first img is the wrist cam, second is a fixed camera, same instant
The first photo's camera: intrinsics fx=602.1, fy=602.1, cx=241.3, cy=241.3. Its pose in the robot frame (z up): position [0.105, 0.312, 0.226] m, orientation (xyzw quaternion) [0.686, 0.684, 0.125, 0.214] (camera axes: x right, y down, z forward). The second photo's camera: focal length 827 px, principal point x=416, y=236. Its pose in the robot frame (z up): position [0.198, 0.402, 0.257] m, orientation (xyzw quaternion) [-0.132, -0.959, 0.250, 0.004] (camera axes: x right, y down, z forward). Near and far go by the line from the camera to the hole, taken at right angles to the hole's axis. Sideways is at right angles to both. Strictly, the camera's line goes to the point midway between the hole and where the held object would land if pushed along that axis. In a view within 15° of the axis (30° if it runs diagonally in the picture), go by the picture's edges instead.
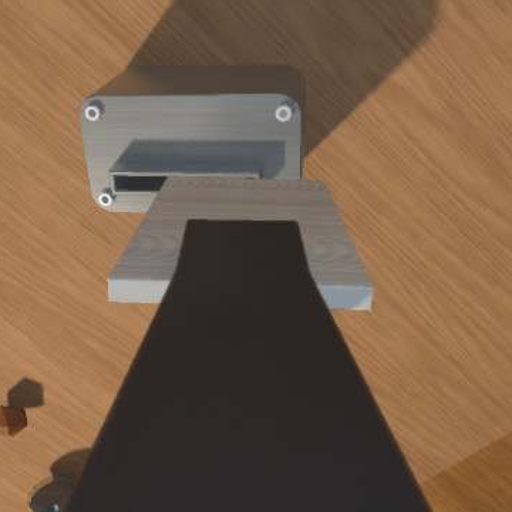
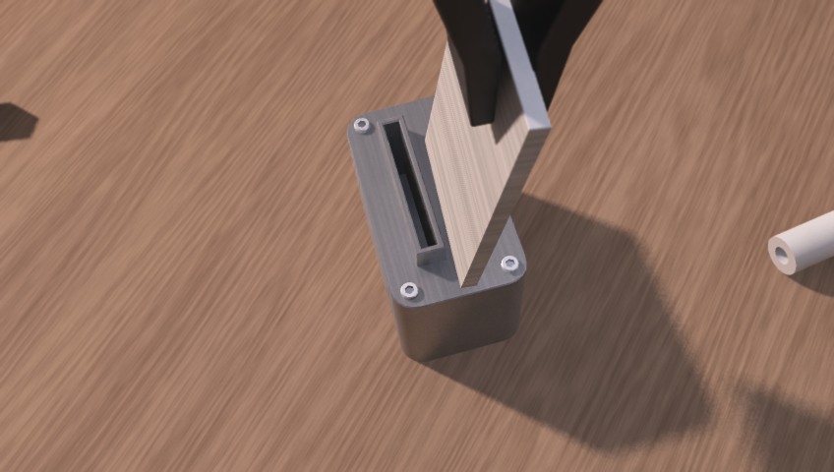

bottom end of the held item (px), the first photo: x=246, y=185
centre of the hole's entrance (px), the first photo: x=183, y=184
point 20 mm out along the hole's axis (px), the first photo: x=169, y=210
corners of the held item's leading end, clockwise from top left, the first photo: x=168, y=175, x=324, y=180, x=323, y=195, x=168, y=190
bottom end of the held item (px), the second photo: x=449, y=210
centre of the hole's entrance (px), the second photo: x=409, y=181
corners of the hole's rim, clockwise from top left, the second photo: x=383, y=124, x=398, y=120, x=437, y=243, x=420, y=248
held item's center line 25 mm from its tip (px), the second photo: x=464, y=163
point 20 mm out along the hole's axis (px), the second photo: x=404, y=142
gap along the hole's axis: 15.4 mm
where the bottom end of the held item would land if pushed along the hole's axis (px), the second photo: x=450, y=238
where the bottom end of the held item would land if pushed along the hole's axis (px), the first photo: x=251, y=166

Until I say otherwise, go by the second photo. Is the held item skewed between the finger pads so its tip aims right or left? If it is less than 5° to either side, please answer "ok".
left

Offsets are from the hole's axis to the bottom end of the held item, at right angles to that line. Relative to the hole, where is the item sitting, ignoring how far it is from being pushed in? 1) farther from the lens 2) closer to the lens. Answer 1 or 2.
2

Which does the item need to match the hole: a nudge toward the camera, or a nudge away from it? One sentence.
It needs a nudge away from the camera.

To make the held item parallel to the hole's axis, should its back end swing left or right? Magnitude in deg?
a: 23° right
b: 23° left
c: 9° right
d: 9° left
d

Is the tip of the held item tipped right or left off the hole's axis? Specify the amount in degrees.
9° left

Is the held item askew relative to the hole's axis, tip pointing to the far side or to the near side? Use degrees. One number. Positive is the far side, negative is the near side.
+4

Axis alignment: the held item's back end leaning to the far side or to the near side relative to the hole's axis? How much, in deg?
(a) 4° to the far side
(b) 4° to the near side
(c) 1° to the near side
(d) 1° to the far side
b

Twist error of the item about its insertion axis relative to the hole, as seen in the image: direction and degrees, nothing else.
clockwise 3°

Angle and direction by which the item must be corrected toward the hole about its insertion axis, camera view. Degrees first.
3° counterclockwise

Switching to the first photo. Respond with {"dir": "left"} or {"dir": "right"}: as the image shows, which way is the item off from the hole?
{"dir": "right"}
